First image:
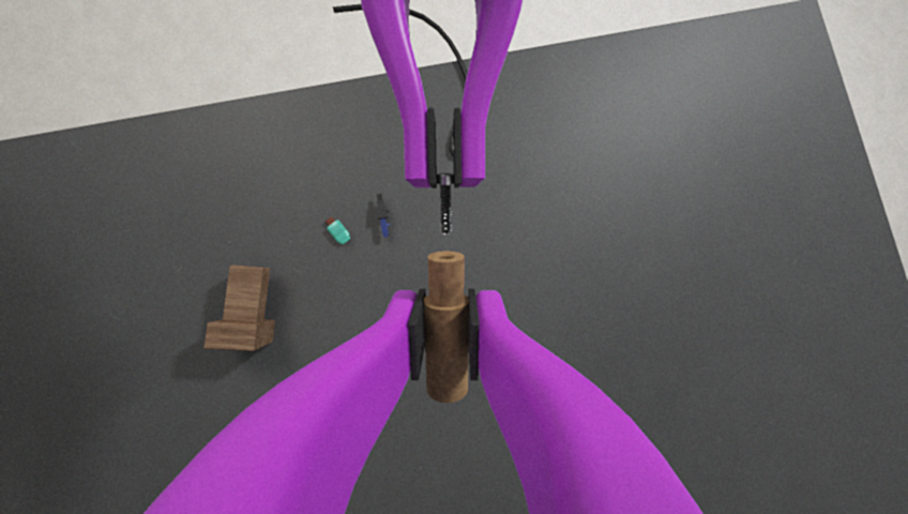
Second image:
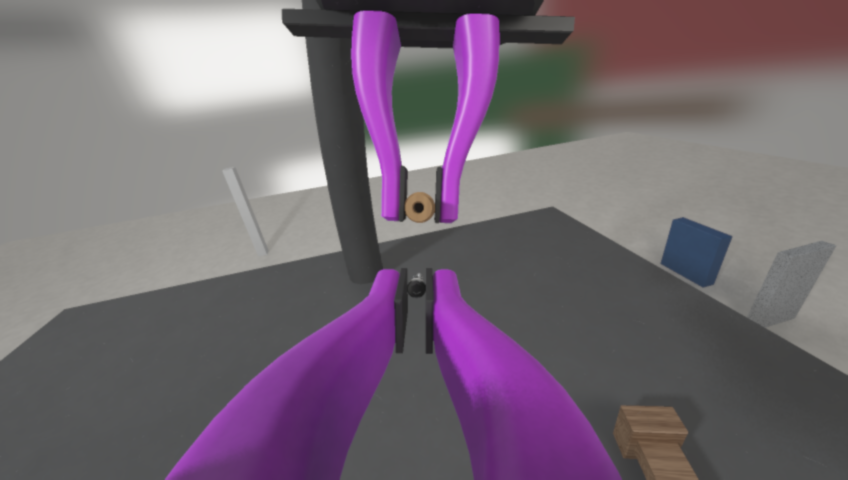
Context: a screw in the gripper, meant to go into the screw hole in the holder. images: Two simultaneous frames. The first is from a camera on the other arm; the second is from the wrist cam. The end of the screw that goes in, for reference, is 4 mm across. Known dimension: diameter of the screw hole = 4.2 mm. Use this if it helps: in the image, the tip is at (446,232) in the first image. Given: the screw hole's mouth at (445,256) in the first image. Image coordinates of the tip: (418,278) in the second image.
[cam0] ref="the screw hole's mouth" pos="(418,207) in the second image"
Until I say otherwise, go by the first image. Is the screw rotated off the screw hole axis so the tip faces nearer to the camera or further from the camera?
Further

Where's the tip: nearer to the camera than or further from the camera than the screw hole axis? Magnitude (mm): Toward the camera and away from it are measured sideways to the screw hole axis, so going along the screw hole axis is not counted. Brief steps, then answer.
Tip at (446,232), screw hole at (445,256)
Gap along the axis ≈ 0.3 mm
Pushed straight in, it lands at (446,233)
Its miss has a component of 22.6 px further from the camera
Scale that way ≈ 0.84 px/mm
Offset = 22.6 / 0.84 = 26.9 mm
Answer: 26.9 mm further

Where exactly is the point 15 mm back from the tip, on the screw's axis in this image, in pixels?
(445,190)

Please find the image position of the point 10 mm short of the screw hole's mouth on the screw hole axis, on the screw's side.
(445,220)

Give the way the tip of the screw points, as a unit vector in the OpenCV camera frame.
[0.01, 0.93, 0.36]

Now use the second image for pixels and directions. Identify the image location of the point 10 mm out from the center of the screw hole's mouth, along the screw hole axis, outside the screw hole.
(417,208)

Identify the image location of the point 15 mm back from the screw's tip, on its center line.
(417,285)

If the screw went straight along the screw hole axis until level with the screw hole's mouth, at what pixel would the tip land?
(418,278)

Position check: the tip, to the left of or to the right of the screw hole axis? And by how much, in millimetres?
0.2 mm left

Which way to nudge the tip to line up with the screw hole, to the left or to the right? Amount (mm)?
0.2 mm right
